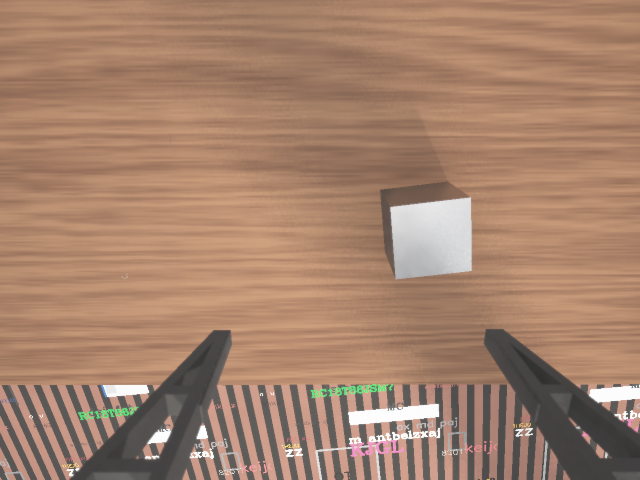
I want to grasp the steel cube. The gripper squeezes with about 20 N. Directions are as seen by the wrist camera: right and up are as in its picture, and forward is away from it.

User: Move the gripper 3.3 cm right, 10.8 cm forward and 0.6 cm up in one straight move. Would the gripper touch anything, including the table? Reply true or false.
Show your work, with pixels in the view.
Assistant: Path of the gripper's tip: (357, 336) to (399, 281)
Height above the table: 11.0 cm to 0.6 cm
Nothing is in the way.
Answer: false

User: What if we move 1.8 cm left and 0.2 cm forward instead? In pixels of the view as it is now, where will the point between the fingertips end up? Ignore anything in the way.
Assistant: (297, 335)

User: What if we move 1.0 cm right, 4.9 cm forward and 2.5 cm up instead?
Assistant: (370, 249)
